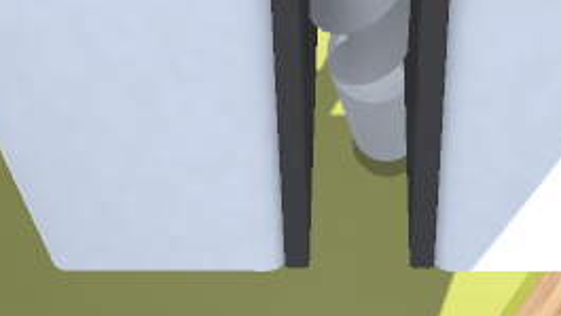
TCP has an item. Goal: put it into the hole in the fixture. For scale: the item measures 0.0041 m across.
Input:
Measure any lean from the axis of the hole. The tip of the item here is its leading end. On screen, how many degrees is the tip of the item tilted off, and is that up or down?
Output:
2°, down
